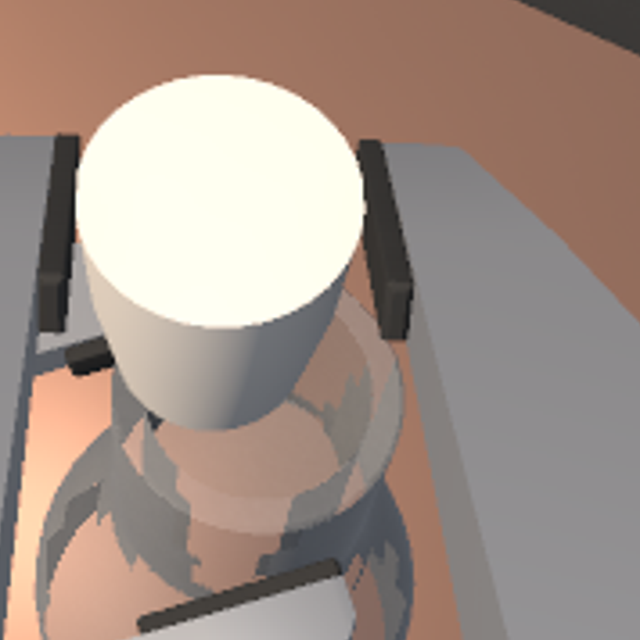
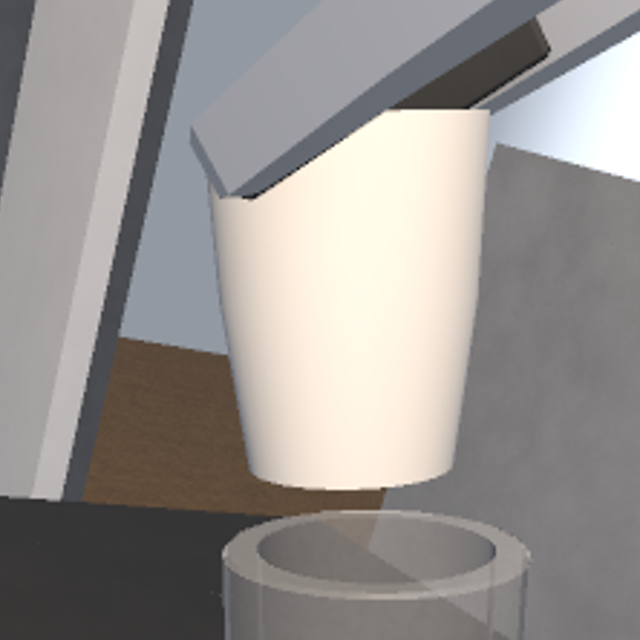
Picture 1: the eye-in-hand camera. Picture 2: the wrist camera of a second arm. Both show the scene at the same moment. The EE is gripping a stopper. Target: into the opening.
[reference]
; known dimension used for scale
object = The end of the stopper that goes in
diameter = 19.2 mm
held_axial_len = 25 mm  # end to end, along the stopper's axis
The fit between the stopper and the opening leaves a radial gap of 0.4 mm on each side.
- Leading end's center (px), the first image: (210, 341)
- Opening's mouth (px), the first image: (258, 388)
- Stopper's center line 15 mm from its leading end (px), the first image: (215, 259)
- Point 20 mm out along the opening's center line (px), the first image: (275, 293)
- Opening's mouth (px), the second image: (376, 547)
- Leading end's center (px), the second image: (350, 464)
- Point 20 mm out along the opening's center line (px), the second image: (380, 296)
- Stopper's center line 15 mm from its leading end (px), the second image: (347, 262)
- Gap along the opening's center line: 0.78 cm
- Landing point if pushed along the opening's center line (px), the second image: (349, 561)
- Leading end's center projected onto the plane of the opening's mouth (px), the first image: (206, 376)
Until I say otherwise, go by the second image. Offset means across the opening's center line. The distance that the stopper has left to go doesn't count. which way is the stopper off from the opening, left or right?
left
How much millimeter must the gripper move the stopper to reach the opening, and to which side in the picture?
2.1 mm to the right
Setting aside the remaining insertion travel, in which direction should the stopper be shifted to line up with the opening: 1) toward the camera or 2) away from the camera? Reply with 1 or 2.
2
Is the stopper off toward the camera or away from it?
toward
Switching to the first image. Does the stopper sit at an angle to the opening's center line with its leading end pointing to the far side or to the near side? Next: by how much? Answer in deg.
1° to the near side
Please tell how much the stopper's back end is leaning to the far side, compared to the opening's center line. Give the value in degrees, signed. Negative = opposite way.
1
